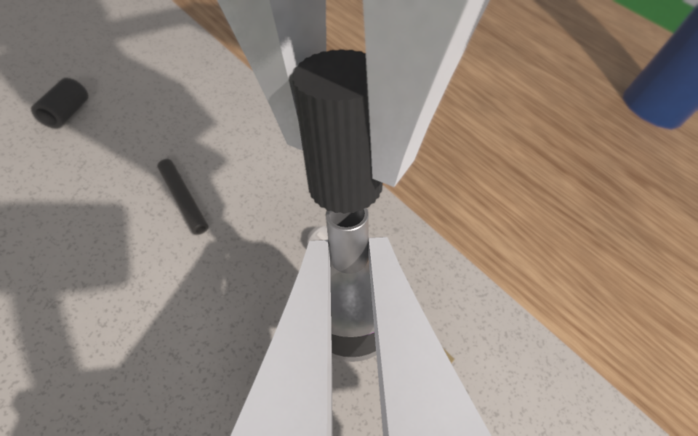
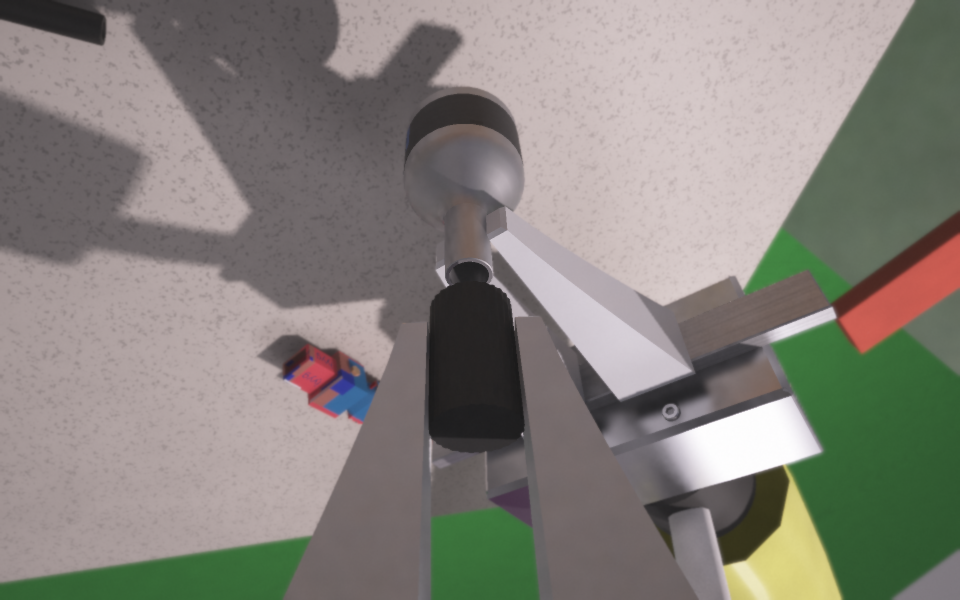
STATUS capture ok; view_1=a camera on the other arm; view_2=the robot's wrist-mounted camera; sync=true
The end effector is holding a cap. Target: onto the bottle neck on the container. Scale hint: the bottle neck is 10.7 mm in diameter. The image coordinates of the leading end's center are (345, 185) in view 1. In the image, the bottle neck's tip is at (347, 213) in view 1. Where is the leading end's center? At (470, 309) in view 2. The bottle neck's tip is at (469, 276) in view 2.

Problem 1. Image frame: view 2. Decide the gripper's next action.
It's lined up and straight, so slide it straight on.
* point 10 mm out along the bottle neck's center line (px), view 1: (345, 184)
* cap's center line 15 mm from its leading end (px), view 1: (342, 132)
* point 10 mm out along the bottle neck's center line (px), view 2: (470, 310)
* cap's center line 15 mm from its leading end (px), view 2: (473, 368)
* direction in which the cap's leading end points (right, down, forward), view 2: [-0.05, -0.74, 0.67]
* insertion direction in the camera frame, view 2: [-0.05, -0.74, 0.67]
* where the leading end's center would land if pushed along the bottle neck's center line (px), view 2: (469, 276)
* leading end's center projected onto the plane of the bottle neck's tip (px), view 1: (346, 213)
